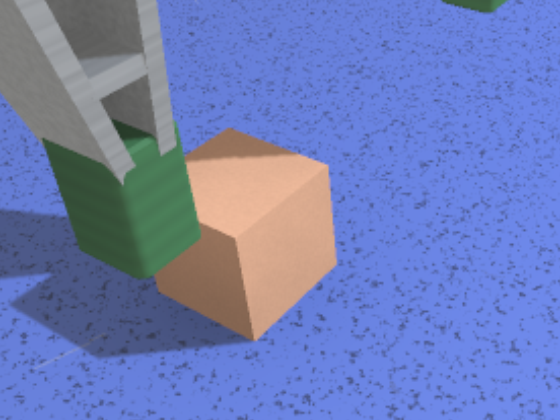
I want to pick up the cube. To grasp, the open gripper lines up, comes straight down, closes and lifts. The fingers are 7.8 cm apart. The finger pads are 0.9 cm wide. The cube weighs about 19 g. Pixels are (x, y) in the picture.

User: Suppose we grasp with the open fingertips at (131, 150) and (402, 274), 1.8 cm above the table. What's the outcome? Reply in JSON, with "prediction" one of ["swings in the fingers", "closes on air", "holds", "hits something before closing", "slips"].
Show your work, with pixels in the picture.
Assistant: Way in: clear.
The fingers overlap it by 1.0 cm from their tips.
Width at the pads: 2.7 cm
Once gripped, the pads press on it head-on.
Weight: about 19 g
Center of mass: (241, 230), 0.4 cm horizontally from the middle of where it's gripped
The pads can hold that.
Answer: {"prediction": "holds"}
